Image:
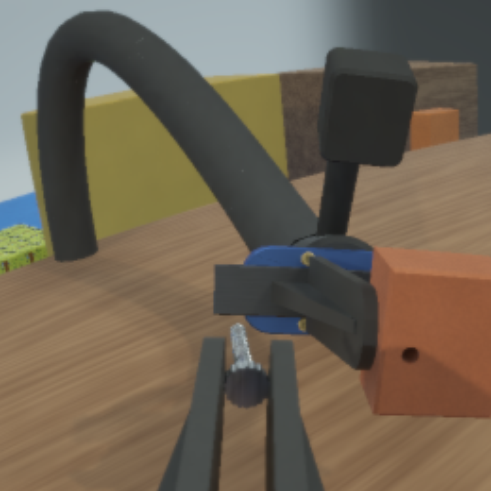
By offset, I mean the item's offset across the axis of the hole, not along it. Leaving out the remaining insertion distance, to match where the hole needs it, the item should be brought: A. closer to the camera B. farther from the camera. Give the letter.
B

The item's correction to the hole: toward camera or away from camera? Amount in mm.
Away from camera, 16.4 mm.

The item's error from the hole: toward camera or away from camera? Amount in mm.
Toward camera, 16.4 mm.

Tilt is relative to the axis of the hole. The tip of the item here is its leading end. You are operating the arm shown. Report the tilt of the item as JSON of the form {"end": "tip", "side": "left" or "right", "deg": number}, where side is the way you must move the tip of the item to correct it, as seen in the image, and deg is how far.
{"end": "tip", "side": "right", "deg": 3}

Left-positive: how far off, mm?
30.5 mm
